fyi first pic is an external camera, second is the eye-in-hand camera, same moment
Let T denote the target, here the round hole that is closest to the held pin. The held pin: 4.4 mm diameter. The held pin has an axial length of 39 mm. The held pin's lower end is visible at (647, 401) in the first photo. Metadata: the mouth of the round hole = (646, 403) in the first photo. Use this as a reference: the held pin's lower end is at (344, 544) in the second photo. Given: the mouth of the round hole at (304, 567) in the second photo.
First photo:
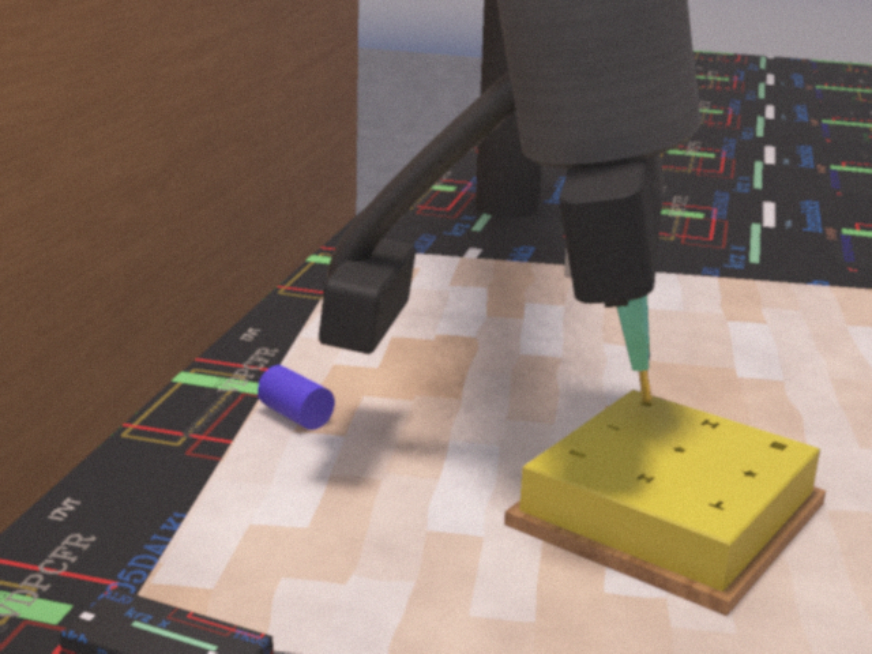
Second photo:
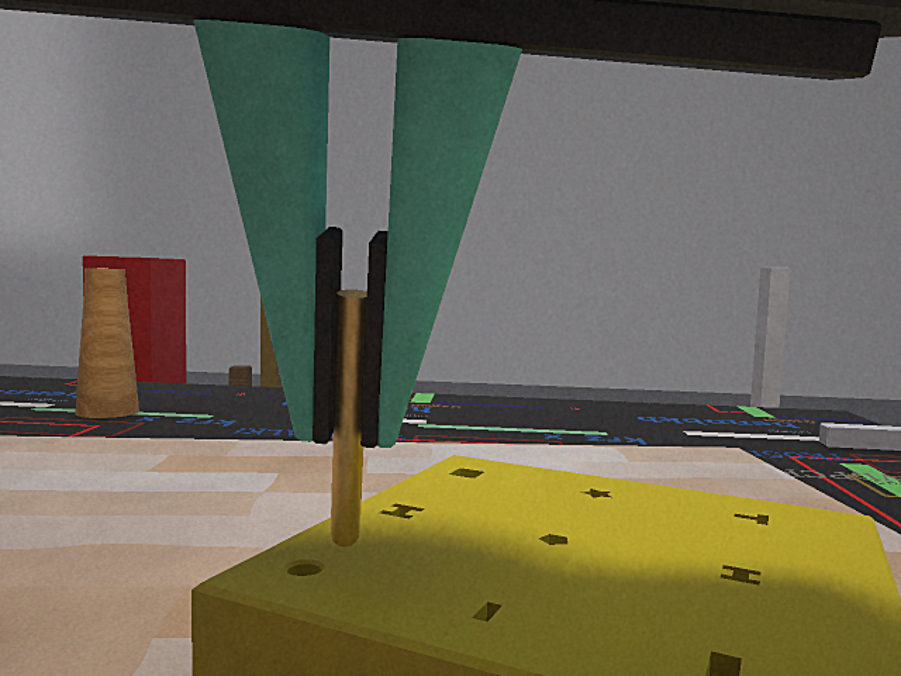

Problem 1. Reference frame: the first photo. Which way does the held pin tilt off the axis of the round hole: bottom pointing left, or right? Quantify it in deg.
right, 13°
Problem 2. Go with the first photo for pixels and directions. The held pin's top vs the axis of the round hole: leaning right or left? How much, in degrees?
left, 13°
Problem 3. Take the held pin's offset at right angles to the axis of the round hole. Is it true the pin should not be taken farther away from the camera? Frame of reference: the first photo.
No
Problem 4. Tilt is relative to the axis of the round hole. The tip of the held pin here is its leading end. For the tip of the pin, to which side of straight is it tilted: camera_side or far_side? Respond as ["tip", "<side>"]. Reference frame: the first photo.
["tip", "far_side"]
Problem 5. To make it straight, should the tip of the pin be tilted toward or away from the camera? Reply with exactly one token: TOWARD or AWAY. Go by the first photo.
TOWARD
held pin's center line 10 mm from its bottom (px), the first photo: (644, 381)
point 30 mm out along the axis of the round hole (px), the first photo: (653, 340)
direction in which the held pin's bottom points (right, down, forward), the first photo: [0.19, 0.90, 0.38]
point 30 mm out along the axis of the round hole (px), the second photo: (306, 368)
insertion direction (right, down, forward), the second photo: [-0.03, 0.99, 0.11]
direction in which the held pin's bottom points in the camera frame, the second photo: [-0.08, 0.94, 0.32]
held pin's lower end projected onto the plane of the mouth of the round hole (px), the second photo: (344, 567)
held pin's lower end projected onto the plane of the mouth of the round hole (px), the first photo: (646, 409)
